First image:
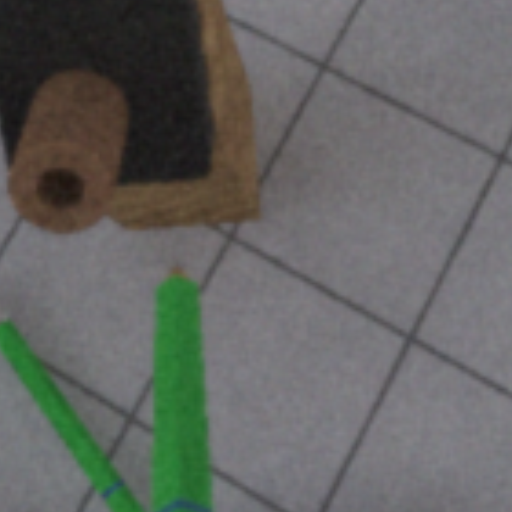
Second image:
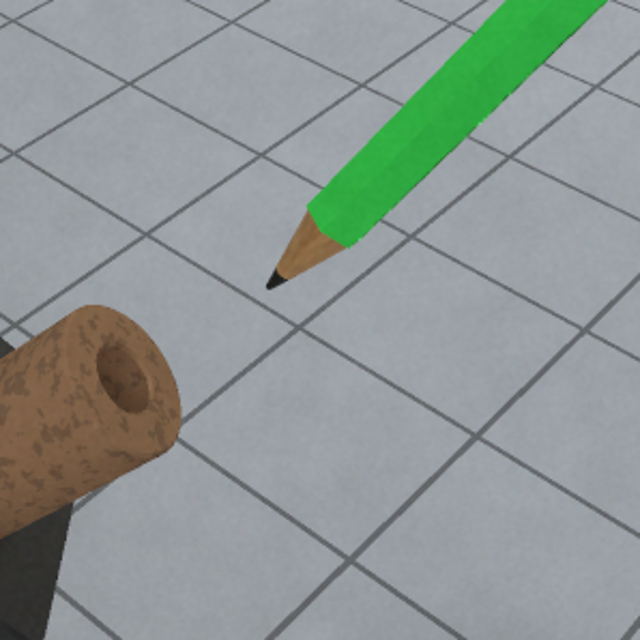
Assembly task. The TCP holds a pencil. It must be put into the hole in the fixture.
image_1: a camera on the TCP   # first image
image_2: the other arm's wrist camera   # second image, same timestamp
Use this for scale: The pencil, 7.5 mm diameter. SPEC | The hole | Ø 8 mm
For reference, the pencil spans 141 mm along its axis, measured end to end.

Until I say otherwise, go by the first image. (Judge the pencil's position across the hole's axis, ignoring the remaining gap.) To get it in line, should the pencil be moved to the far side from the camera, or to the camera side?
To the camera side, 5.1 mm.
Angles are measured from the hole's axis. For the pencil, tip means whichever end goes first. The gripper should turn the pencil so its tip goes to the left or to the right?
So the tip goes to the right.
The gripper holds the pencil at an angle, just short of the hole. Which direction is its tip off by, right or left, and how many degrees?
Left, 2 degrees
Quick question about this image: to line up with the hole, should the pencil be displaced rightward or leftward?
It should be displaced leftward.
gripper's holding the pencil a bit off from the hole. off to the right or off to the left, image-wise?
to the right
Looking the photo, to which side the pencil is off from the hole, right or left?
Right
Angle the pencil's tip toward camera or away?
toward
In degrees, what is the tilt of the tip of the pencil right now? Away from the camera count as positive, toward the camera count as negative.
+13°
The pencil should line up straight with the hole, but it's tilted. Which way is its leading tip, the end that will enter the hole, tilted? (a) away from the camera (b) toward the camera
a
